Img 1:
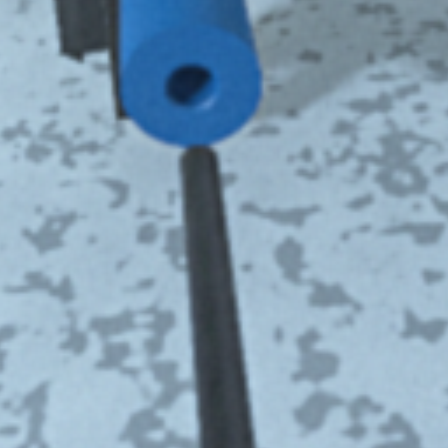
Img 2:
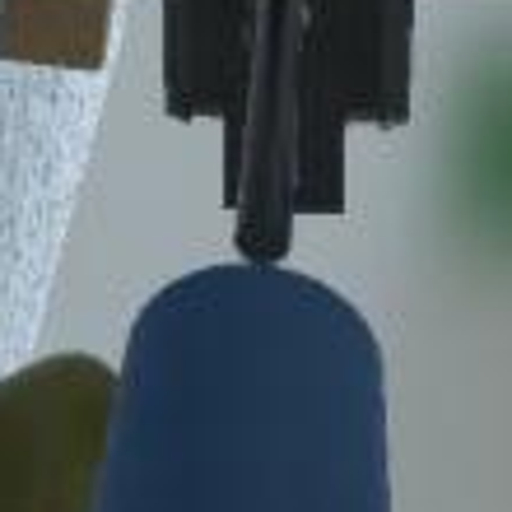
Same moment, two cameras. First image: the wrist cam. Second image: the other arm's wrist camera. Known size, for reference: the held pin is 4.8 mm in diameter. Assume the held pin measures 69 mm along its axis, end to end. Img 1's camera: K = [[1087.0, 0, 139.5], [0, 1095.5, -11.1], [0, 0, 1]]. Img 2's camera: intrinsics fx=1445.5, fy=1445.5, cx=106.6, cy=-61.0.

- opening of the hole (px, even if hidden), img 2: [252, 371]
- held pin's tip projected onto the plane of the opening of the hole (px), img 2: [252, 371]
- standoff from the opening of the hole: 0.016 m
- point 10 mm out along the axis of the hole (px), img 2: [259, 288]
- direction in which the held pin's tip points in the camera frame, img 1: [-0.01, -0.43, 0.90]
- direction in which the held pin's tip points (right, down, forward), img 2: [-0.14, 0.38, -0.92]
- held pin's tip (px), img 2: [262, 244]
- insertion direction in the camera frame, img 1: [-0.01, -0.43, 0.90]
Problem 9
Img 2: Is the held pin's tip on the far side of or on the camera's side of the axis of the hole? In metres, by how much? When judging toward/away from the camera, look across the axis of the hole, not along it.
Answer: 0.000 m
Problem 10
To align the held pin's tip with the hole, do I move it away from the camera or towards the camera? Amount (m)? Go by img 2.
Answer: 0.000 m
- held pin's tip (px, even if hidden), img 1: [198, 159]
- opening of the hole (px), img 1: [191, 87]
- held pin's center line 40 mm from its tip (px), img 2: [278, 32]
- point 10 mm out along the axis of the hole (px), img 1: [195, 130]
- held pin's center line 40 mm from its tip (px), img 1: [226, 435]
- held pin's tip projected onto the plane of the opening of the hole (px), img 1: [191, 87]
